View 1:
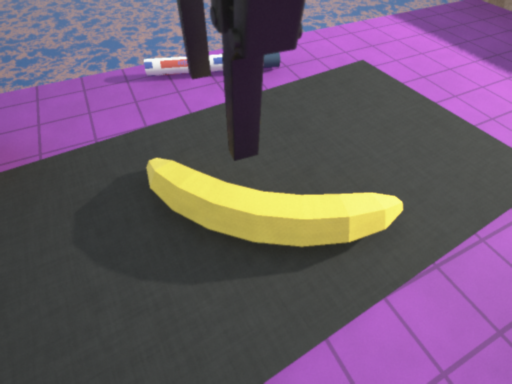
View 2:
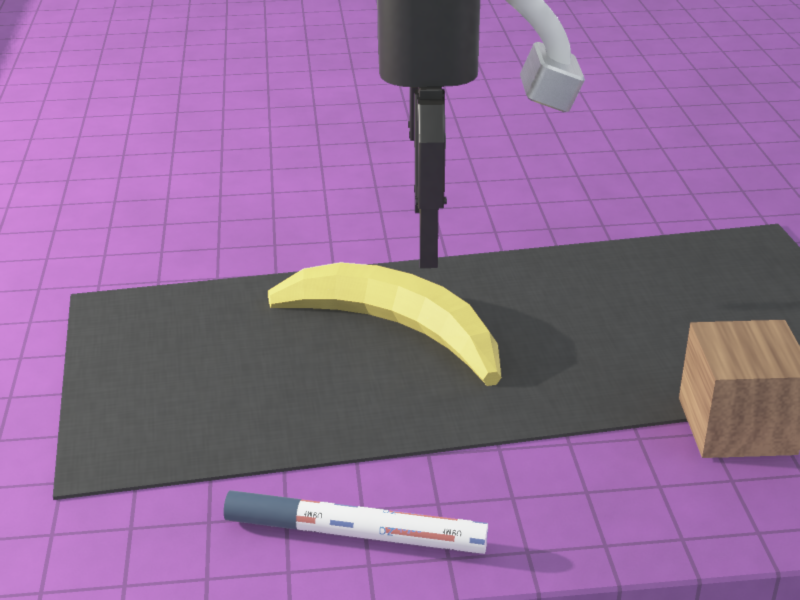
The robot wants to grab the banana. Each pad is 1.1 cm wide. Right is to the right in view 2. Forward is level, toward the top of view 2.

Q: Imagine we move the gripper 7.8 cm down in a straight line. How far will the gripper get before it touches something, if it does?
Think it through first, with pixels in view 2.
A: Path of the gripper's tip: [425, 236] to [424, 339]
Height above the table: 7.7 cm to -0.1 cm
After 4.9 cm, a finger hits the banana at [415, 277].
Answer: About 4.9 cm
